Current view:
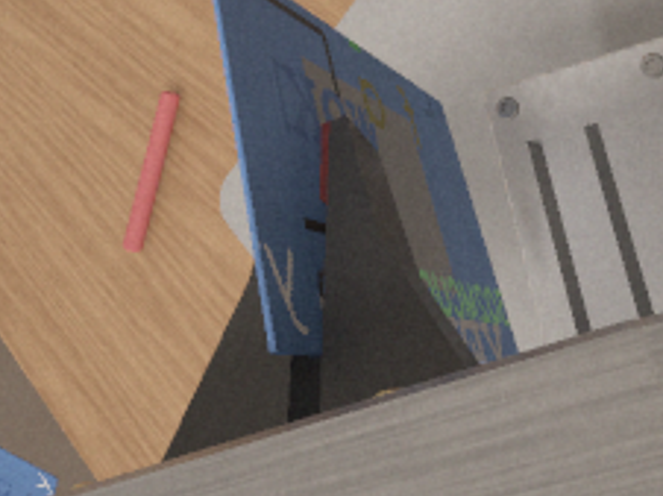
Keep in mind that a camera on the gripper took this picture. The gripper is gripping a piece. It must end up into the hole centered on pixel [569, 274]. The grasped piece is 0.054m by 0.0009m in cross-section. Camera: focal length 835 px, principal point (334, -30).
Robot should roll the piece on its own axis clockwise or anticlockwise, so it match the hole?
clockwise

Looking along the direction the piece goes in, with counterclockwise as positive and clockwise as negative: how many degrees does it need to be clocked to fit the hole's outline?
-7°

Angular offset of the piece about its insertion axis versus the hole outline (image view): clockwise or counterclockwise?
counterclockwise

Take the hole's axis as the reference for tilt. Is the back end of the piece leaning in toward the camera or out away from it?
toward

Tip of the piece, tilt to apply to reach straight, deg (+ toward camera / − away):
4°

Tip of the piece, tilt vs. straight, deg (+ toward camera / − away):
-4°

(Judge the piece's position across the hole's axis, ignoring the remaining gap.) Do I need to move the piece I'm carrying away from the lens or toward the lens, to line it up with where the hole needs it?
I need to move it toward the lens.

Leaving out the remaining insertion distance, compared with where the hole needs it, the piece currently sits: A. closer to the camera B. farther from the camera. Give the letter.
B

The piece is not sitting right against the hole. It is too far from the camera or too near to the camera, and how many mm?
Too far from the camera, by 13 mm.

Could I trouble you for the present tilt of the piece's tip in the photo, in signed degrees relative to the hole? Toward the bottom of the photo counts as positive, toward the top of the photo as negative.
+8°

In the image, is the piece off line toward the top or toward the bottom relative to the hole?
Toward the top

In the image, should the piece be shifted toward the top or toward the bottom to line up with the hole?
Toward the bottom
